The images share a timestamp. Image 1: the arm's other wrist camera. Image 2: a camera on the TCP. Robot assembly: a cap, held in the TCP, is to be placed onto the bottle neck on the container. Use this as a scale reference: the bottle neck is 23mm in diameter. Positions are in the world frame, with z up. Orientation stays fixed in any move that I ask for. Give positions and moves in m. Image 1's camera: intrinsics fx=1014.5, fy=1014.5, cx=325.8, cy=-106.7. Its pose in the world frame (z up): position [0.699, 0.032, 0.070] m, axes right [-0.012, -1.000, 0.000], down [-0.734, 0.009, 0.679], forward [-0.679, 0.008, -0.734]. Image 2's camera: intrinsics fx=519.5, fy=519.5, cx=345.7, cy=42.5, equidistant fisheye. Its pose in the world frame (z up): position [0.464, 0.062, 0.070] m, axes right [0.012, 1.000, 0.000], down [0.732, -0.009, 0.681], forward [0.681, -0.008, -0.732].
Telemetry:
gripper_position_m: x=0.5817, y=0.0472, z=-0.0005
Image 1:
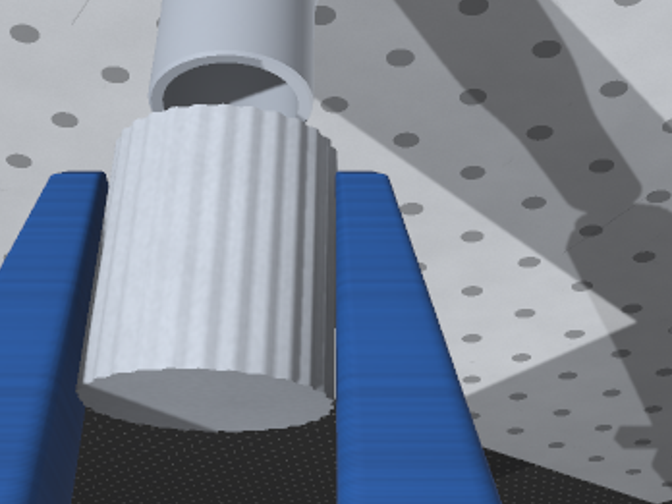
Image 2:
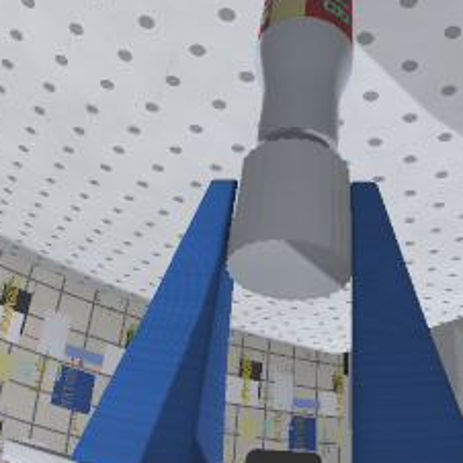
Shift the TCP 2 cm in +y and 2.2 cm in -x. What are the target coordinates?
x=0.5597, y=0.0672, z=-0.0005
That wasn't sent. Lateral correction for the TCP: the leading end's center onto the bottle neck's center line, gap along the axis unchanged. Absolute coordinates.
x=0.5817, y=0.0473, z=-0.0005
